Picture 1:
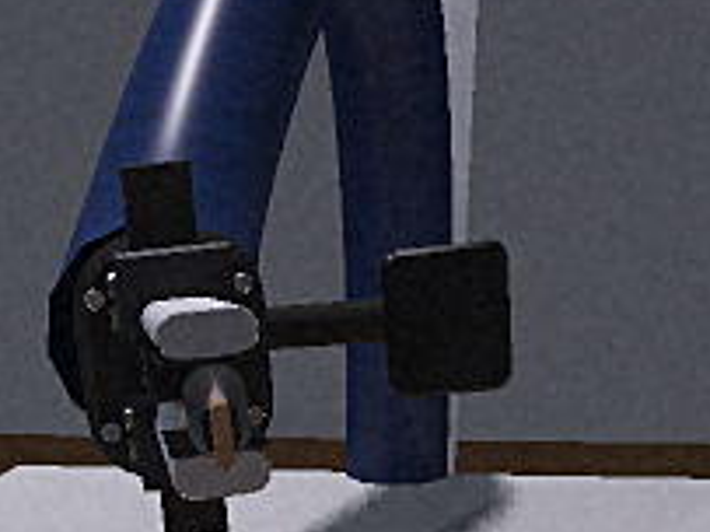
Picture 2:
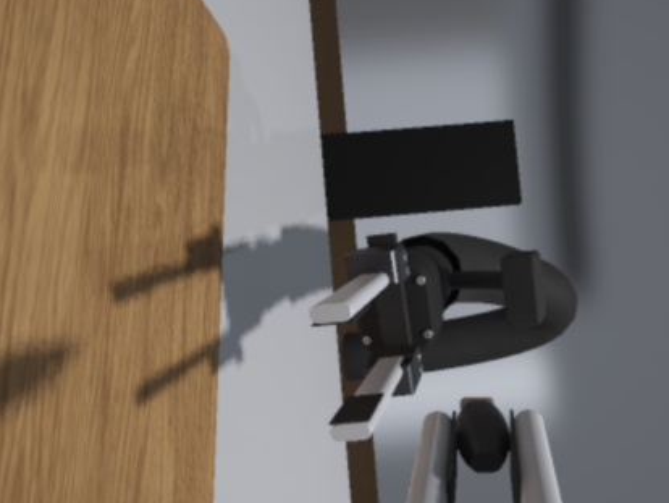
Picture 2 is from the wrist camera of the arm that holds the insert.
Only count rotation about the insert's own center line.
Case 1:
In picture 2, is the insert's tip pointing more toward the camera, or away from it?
away

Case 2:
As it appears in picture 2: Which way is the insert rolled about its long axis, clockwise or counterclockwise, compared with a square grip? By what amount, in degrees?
clockwise, 2°
